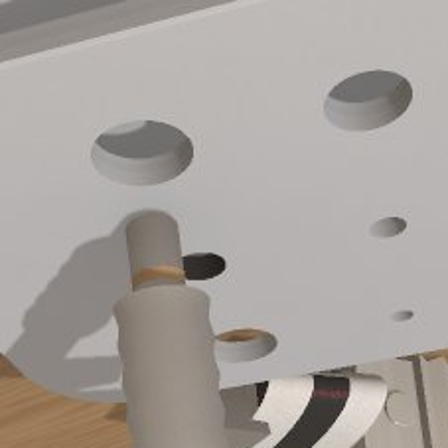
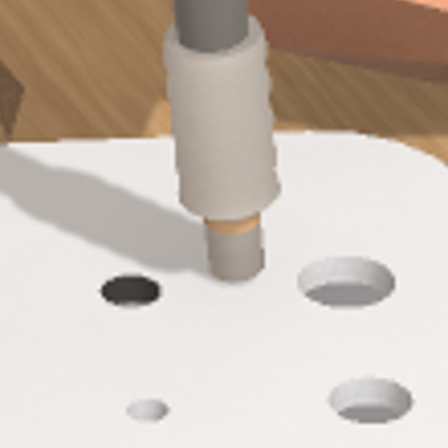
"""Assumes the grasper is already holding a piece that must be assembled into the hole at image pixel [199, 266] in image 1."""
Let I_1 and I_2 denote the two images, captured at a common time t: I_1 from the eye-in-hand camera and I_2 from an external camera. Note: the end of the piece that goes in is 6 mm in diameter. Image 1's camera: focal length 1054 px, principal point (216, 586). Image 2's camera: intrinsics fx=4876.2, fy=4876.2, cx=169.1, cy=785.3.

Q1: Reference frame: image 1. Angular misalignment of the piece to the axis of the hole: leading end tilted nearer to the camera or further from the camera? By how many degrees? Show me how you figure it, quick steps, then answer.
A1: If it were straight, the piece would be seen about 57° from end-on
It's seen about 63° from end-on
Its rear end leans 63 - 57 = 6° further from the camera, so its leading end points nearer to the camera
So: 6° nearer
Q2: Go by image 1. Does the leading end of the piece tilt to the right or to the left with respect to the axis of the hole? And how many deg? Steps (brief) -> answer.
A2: Leading end at (151, 226)
20 mm back along its center line: (173, 396)
If it were straight, that would be at (164, 390)
The difference has a component of 8.2 px to the right
At about 9.19 px/mm, that's 8.2 / 9.19 = 0.9 mm
Its rear end leans asin(0.9 / 20) = 3° that way, so its leading end points to the left
So: 3° left
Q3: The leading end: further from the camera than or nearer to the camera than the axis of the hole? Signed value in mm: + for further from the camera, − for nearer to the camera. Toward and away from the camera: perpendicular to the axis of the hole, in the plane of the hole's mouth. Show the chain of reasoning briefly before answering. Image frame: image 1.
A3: Image 1: leading end at (151, 226), hole at (199, 266)
Image 2: leading end at (237, 267), hole at (131, 291)
Let g be the gap along the axis, d the offset away from image 1's camera, and s the offset to the right in image 1
s ≈ -5.3 mm
In image 1 it looks -4.8 mm out along the axis: 0.86 g + 0.51 d + 0.01 s = -4.8
In image 2 it looks 11.4 mm across the axis (right is positive): -0.99 d - 0.16 s = 11.4
Solving: g = 0.8 mm, d = -10.7 mm
So: -10.7
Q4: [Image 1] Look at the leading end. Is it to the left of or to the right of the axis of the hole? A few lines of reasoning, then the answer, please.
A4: Leading end at (151, 226), hole at (199, 266)
Gap along the axis ≈ 0.7 mm
Pushed straight in, it lands at (150, 220)
Its miss has a component of 44.9 px to the left
Scale that way ≈ 8.51 px/mm
Offset = 44.9 / 8.51 = 5.3 mm
So: Left
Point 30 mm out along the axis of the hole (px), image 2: (129, 41)
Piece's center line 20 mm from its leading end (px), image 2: (220, 107)
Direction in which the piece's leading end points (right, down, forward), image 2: [0.10, 0.77, 0.64]
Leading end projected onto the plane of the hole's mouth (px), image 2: (237, 273)
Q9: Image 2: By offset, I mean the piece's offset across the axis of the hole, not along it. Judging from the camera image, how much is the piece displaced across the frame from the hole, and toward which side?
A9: 11.3 mm toward the right
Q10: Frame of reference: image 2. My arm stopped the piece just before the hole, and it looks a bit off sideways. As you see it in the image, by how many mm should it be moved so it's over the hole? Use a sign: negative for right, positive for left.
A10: +11.3 mm
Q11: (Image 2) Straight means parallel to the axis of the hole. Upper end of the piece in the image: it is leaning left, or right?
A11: left
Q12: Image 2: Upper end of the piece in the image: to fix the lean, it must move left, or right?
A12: right
